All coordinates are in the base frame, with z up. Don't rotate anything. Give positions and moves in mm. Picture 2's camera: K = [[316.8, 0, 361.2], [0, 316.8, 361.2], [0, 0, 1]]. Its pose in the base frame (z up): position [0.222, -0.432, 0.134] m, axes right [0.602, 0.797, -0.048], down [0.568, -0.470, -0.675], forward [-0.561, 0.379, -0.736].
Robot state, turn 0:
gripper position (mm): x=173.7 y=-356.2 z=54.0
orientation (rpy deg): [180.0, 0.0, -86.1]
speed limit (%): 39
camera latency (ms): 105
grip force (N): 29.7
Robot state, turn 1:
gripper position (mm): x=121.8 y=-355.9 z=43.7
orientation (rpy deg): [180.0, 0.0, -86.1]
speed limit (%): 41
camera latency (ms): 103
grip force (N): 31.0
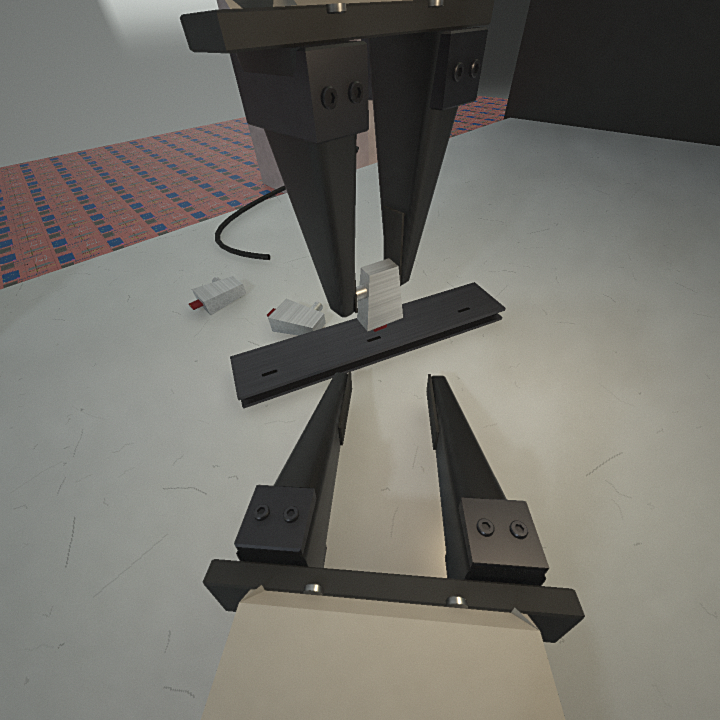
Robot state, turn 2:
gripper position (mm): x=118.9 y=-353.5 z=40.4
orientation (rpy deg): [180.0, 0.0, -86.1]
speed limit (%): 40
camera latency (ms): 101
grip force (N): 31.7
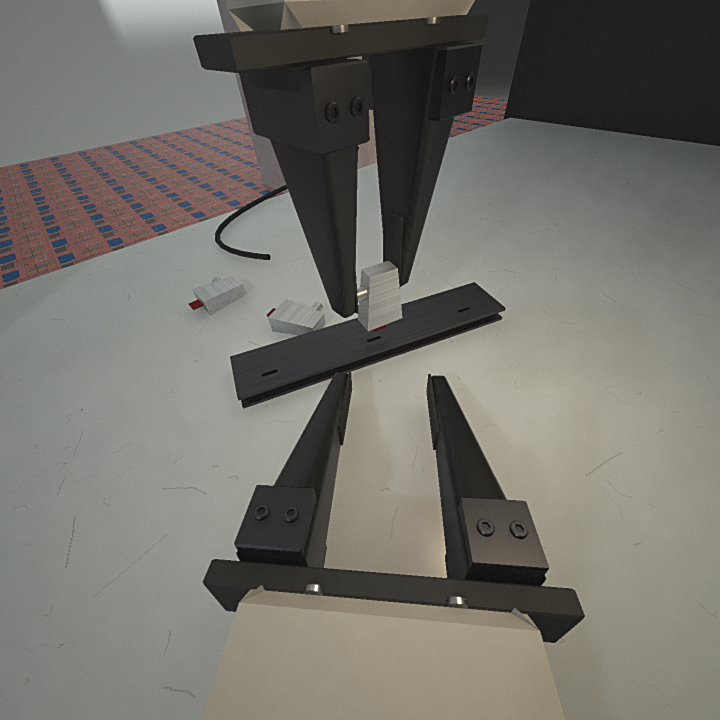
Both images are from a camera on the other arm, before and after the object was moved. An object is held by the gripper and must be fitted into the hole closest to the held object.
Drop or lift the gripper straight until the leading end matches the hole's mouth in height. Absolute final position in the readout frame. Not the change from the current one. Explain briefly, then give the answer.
Now at x=118.9 y=-353.5 z=40.4
Move by x=0.0 y=0.0 z=-8.1
x: 118.9 + 0.0 = 118.9
y: -353.5 + 0.0 = -353.5
z: 40.4 - 8.1 = 32.3
=> x=118.9 y=-353.5 z=32.3
